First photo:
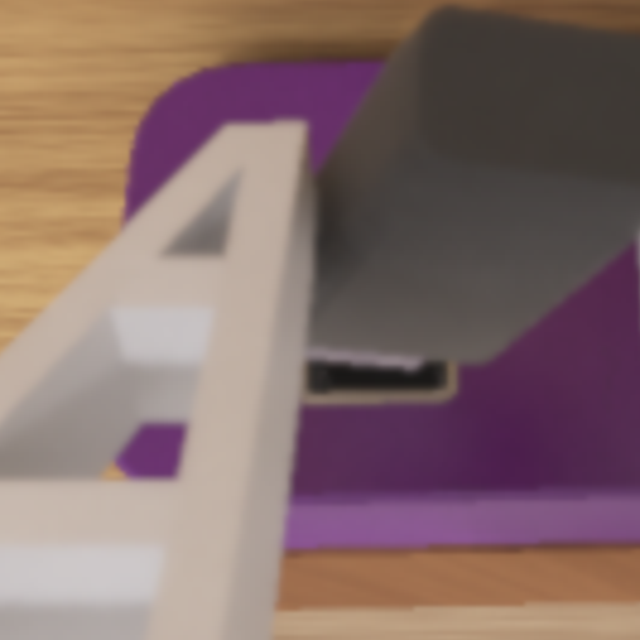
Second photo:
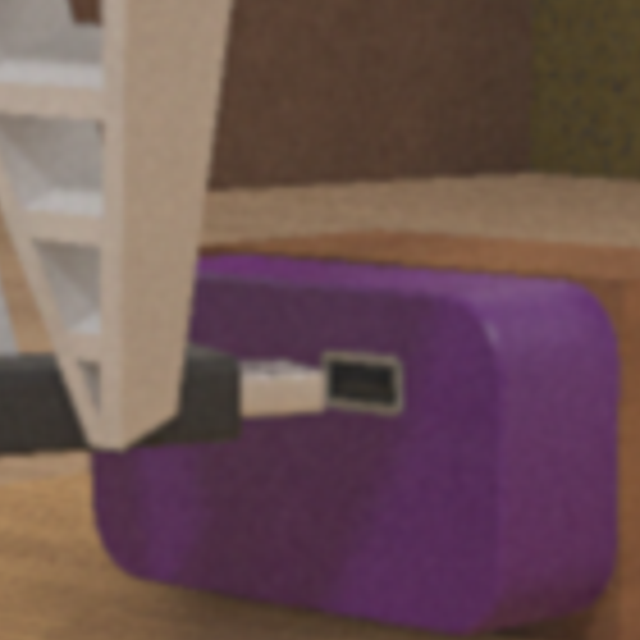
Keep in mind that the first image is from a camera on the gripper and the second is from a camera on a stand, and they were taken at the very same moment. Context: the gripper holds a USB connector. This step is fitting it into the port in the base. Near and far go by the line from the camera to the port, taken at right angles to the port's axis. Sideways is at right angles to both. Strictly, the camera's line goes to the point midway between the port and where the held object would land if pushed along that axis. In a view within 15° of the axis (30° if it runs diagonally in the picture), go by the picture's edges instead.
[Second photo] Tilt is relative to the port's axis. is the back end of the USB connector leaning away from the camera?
yes
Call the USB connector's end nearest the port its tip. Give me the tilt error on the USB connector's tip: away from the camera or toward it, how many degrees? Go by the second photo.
Toward the camera, 20°
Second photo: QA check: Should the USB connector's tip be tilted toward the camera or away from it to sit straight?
The tip should be tilted 20° away from the camera.
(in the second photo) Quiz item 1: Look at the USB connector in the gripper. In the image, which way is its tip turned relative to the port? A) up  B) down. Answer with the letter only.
B
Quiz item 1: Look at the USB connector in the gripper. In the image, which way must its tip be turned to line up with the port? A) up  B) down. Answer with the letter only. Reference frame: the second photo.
A
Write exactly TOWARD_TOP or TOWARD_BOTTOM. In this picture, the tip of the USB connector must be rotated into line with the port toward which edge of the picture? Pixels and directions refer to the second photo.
TOWARD_TOP
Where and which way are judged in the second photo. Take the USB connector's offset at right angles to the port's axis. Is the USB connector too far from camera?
No
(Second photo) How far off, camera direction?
1.5 mm too close to the camera.
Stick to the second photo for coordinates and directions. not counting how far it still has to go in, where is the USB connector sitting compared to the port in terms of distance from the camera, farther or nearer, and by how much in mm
nearer, 1.5 mm
